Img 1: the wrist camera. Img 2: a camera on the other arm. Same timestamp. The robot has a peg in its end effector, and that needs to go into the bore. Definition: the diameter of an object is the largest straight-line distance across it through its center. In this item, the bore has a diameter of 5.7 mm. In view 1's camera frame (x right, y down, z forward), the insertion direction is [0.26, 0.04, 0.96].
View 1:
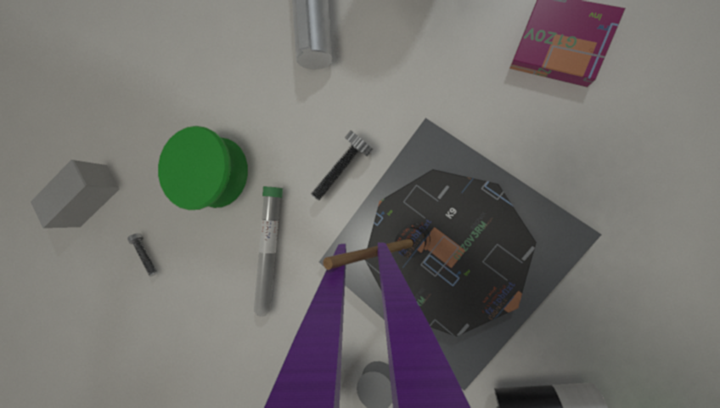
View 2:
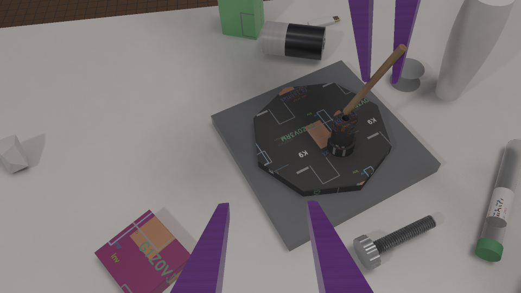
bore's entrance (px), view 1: (409, 242)
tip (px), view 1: (409, 243)
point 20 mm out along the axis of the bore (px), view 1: (405, 245)
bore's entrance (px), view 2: (345, 118)
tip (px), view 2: (345, 111)
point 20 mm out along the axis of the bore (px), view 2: (349, 100)
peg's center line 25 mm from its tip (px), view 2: (363, 92)
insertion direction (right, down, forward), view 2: [0.04, 0.58, 0.82]
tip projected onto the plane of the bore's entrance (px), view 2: (344, 118)
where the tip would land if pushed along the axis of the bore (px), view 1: (410, 242)
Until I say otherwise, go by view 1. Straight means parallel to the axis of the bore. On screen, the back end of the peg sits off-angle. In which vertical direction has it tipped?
Down
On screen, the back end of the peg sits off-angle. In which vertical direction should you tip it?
Up
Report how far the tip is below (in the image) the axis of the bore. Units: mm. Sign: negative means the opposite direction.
-0.4
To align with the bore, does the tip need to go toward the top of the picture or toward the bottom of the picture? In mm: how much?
0.4 mm down
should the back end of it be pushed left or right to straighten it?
right
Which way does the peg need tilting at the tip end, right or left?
Left
